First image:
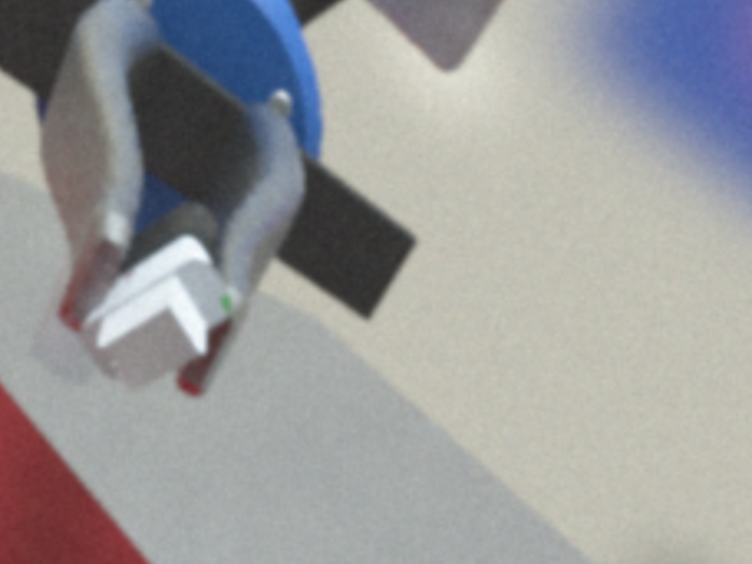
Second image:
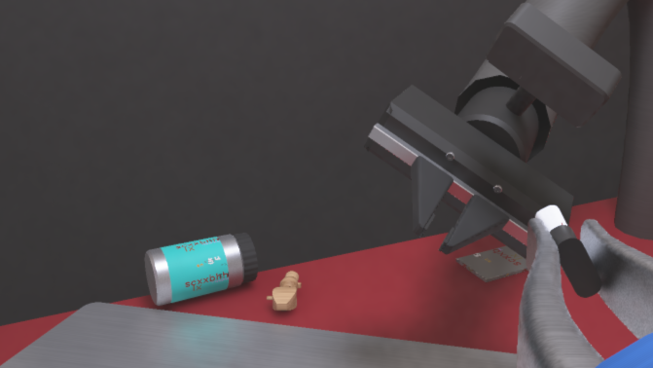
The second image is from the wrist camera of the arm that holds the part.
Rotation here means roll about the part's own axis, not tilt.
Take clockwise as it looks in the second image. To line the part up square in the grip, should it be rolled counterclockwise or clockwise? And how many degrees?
clockwise, 29°

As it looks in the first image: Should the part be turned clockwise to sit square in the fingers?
no

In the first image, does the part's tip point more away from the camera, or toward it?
toward

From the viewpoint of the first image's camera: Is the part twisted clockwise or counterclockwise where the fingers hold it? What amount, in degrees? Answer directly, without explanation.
clockwise, 29°
